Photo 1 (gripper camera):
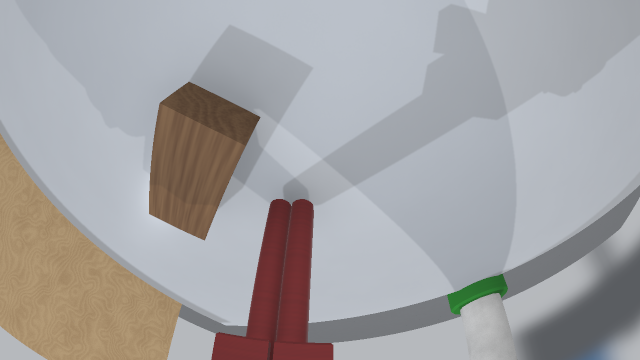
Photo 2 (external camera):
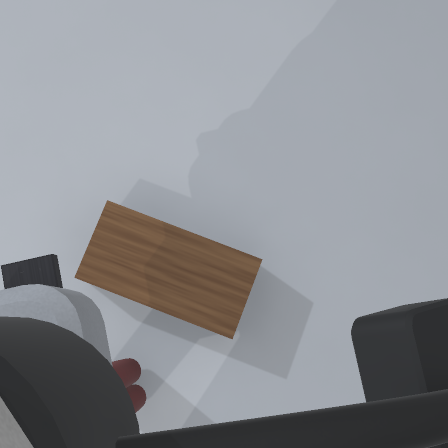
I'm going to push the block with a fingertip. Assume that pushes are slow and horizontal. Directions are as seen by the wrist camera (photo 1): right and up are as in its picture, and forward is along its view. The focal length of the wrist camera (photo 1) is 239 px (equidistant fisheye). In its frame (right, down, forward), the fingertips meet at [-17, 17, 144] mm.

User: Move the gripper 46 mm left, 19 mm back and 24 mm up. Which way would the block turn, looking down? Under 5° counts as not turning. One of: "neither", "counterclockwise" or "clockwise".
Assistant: neither
